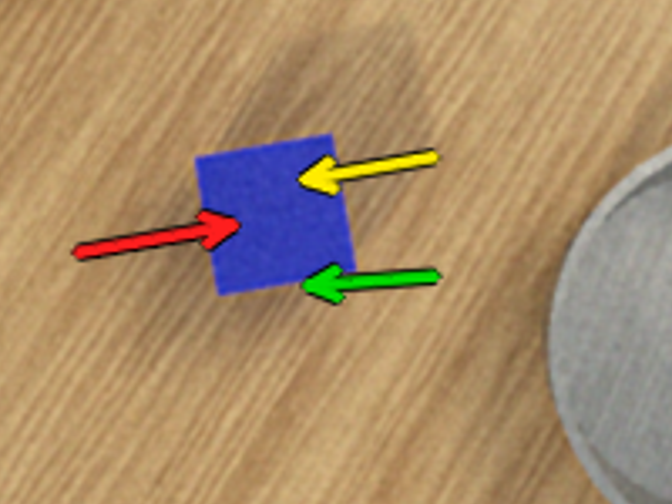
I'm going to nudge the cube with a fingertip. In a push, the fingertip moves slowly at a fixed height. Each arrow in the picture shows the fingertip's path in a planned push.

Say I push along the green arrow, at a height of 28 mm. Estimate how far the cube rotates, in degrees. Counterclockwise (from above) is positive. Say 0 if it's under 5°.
-35

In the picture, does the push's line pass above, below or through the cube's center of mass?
Below it

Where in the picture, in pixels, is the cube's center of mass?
(274, 217)

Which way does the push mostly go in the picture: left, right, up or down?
left

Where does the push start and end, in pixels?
From (434, 276) to (310, 285)
